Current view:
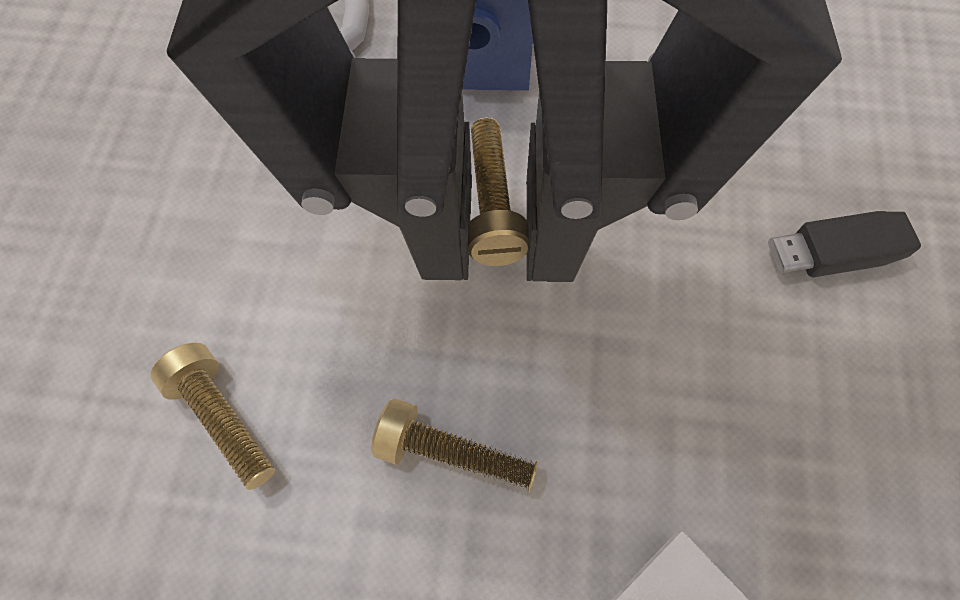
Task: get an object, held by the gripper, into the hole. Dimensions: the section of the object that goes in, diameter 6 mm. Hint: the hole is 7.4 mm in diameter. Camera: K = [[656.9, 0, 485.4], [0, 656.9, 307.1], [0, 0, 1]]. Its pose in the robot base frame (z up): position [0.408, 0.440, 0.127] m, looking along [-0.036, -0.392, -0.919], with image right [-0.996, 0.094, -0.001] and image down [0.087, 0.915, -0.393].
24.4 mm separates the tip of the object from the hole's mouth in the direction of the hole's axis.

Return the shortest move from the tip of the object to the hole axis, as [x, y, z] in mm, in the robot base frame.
[3.1, -0.4, -0.3]
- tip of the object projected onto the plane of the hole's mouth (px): [487, 35]

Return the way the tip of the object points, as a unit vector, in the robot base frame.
[-0.01, -1.00, -0.09]

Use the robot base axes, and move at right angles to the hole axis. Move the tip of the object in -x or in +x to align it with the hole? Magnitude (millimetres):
+x, 3.1 mm

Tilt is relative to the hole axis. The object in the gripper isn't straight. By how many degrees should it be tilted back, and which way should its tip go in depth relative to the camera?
5°, tip toward the camera

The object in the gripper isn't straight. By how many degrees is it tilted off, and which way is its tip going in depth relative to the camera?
5°, tip away from the camera
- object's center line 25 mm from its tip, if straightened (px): [482, 236]

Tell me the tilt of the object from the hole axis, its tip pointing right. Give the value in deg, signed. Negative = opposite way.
-6
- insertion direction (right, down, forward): [0.02, -0.92, 0.39]

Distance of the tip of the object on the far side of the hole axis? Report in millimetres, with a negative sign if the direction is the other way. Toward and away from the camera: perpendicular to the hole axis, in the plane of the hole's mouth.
-0.5
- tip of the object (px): [485, 127]
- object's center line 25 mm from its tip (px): [497, 230]
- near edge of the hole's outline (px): [473, 23]

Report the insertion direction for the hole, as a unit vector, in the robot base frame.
[-0.12, -0.99, 0.00]
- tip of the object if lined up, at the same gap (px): [469, 128]
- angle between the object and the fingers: 88°
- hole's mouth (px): [473, 36]
